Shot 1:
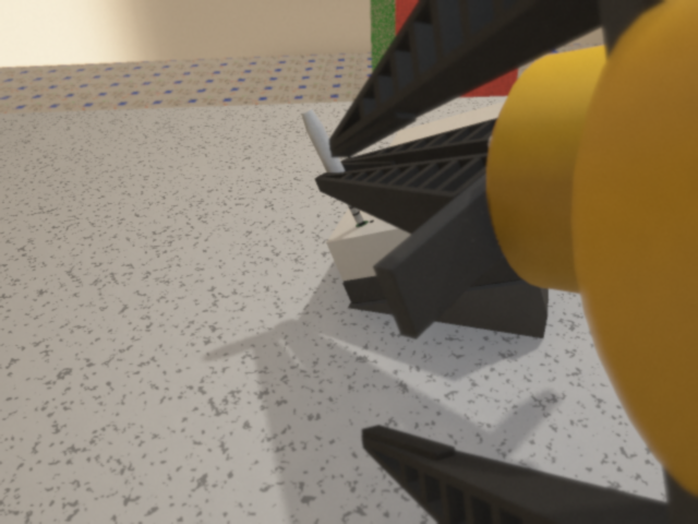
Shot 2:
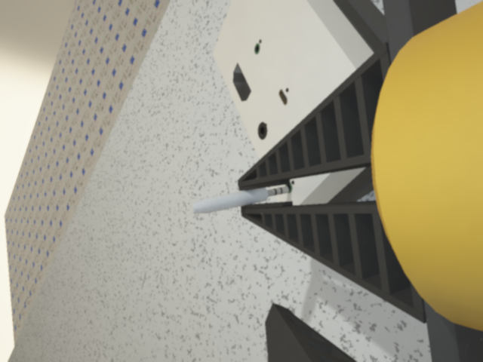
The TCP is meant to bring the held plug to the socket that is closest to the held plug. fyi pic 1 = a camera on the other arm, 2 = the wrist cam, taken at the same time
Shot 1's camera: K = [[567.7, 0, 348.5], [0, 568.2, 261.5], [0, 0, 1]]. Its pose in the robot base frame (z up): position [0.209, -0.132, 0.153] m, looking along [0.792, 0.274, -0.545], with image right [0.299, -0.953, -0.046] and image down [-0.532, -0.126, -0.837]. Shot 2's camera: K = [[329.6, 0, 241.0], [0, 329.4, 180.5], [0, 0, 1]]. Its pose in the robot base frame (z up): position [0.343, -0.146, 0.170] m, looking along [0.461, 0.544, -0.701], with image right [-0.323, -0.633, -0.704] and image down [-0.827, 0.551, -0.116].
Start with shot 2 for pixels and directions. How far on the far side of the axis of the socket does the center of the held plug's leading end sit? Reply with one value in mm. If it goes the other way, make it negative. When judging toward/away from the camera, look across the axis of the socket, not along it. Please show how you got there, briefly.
Shot 2: tip at (287, 189), socket at (288, 187)
Shot 1: tip at (360, 221), socket at (361, 223)
Let g be the gap along the axis, d the offset away from shot 2's camera, and s the offset downward in shot 2
s ≈ 0.9 mm
In shot 2 it looks 0.8 mm out along the axis: 0.8 g + 0.6 d = 0.8
In shot 1 it looks -0.3 mm across the axis (right is positive): -0.57 d - 0.82 s = -0.3
Solving: g = 1.6 mm, d = -0.8 mm
So: -0.8

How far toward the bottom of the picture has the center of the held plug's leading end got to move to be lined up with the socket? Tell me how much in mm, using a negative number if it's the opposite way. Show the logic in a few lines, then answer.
Tip at (287, 189), socket at (288, 187)
Gap along the axis ≈ 1.5 mm
Pushed straight in, it lands at (289, 189)
Its miss has a component of 1.7 px toward the bottom of the picture
Scale that way ≈ 1.98 px/mm
Offset = 1.7 / 1.98 = 0.9 mm
So: -0.9

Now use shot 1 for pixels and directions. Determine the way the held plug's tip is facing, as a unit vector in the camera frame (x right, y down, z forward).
[0.41, 0.79, 0.46]

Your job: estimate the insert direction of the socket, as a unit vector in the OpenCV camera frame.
[0.36, 0.83, 0.42]

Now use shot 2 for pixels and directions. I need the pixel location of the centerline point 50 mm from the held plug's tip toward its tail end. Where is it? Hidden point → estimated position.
(194, 208)

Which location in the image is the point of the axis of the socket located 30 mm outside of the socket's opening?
(236, 192)

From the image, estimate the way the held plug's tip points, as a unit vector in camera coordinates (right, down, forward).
[0.86, -0.15, 0.48]

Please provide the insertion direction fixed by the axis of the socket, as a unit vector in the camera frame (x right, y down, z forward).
[0.87, -0.07, 0.48]

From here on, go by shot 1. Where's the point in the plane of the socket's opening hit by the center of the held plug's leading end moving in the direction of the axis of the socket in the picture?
(361, 225)
